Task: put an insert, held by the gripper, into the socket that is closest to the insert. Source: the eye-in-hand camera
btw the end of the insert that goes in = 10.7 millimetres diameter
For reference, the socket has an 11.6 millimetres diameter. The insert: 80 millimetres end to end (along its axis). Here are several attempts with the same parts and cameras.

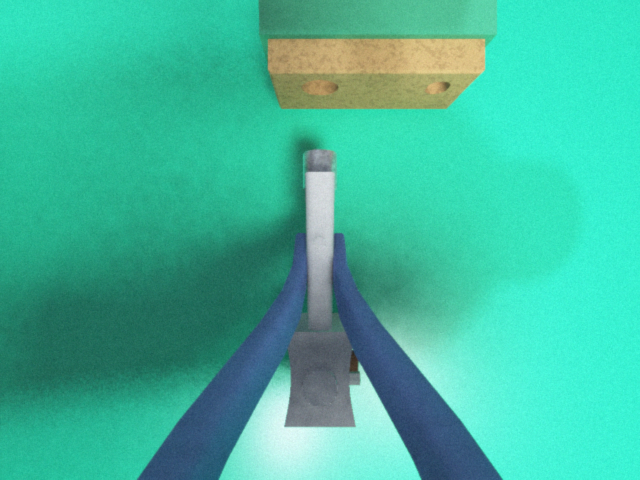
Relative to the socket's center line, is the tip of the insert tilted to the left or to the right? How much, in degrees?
0°

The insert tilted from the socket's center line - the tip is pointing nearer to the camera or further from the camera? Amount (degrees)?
0°

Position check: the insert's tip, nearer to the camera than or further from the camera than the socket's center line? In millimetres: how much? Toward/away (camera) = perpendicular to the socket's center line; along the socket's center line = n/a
0 mm

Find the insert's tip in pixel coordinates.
(319, 153)

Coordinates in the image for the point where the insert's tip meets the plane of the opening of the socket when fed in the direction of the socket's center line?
(319, 88)

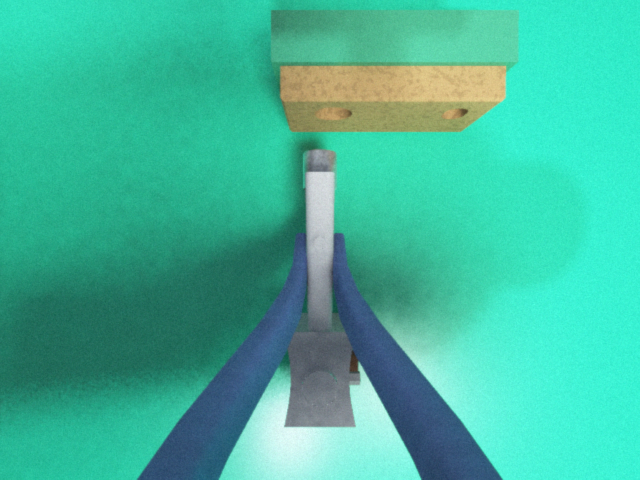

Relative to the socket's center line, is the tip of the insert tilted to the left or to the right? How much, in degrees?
0°

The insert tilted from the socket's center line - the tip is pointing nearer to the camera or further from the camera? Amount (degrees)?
0°

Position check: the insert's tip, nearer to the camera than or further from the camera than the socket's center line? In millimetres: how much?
4 mm further

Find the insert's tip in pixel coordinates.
(320, 153)

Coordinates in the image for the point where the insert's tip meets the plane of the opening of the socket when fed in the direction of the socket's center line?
(320, 118)

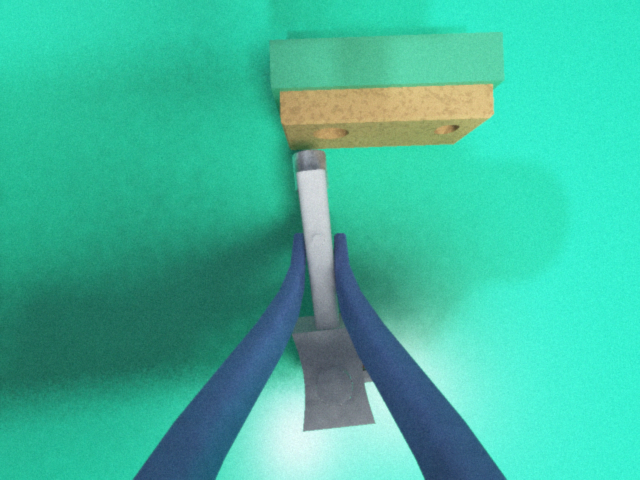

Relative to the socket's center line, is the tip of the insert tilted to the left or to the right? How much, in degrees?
4° left

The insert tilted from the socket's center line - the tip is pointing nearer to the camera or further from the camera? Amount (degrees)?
2° further

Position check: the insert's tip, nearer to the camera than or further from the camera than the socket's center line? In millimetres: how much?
1 mm nearer

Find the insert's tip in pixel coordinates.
(308, 154)

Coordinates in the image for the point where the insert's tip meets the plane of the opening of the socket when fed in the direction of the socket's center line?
(308, 134)
